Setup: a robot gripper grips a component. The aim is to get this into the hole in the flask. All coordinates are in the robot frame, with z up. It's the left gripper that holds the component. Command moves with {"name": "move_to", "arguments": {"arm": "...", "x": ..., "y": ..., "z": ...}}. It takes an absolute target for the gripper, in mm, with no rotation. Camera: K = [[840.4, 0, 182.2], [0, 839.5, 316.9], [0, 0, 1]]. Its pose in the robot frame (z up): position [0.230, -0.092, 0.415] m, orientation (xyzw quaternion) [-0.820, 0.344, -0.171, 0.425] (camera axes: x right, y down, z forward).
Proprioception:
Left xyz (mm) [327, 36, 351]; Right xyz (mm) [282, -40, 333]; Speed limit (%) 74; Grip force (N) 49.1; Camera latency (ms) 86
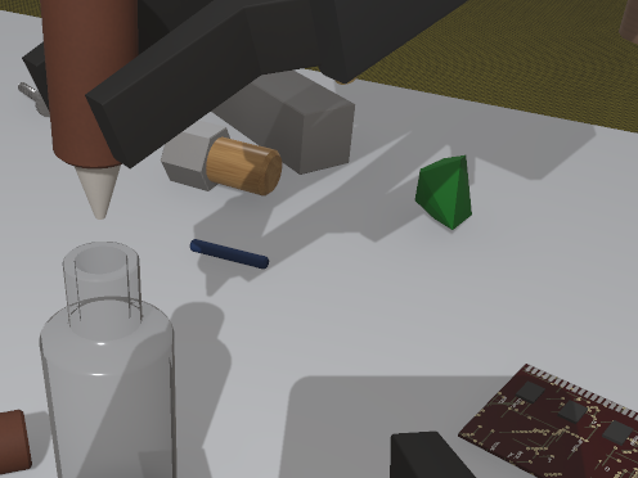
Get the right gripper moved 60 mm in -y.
{"name": "move_to", "arguments": {"arm": "right", "x": 282, "y": -100, "z": 333}}
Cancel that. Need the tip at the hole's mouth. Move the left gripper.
{"name": "move_to", "arguments": {"arm": "left", "x": 327, "y": 37, "z": 340}}
